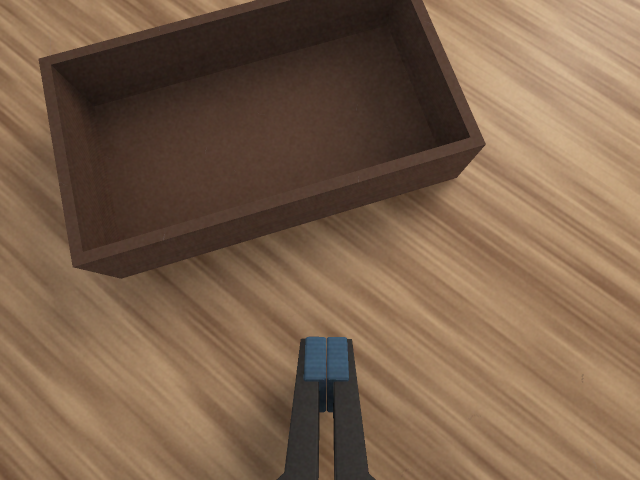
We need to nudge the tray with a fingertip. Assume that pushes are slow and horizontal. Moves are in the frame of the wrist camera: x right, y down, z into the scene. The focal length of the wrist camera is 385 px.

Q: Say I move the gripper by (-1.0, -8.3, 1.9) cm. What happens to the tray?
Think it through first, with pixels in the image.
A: The push goes from (326, 354) to (300, 132).
In the image, it goes mostly up.
The center of mass is at (262, 128).
The push's line passes right of the center of mass.
Pushing up, right of the center of mass, turns it counterclockwise.
Answer: It slides, and turns counterclockwise by about 10° (seen from above).

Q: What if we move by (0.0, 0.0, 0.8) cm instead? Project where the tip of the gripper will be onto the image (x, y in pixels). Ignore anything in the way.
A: (325, 347)
